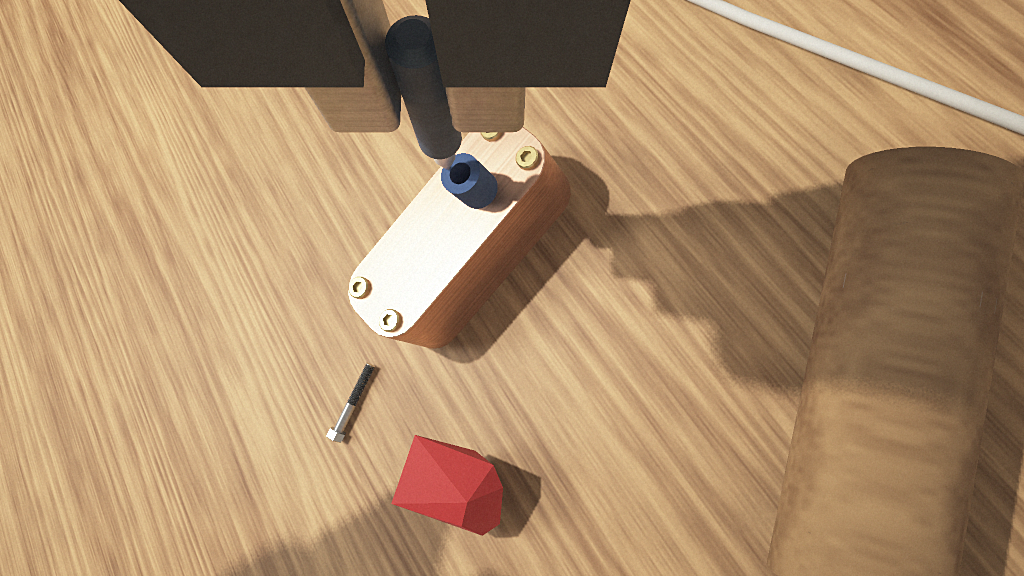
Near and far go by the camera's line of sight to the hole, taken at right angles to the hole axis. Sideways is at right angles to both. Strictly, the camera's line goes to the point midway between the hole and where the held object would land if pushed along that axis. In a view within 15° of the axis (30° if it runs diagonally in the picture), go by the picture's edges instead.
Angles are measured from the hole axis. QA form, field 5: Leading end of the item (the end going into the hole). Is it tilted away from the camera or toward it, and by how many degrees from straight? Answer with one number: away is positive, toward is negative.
16.0°
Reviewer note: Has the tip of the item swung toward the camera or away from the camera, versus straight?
The tip has swung 16.0° away from the camera.
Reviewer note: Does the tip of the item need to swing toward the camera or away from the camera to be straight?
The tip needs to swing 16.0° toward the camera.
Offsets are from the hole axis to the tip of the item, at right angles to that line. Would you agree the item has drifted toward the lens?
No
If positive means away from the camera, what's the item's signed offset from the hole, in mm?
+3 mm
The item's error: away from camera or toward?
Away from the camera.
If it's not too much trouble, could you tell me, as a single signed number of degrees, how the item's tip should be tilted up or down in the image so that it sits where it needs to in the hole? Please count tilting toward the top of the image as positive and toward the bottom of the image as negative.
+13.1°
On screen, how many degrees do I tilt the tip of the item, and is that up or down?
13.1°, up
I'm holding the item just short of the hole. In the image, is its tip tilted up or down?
Down
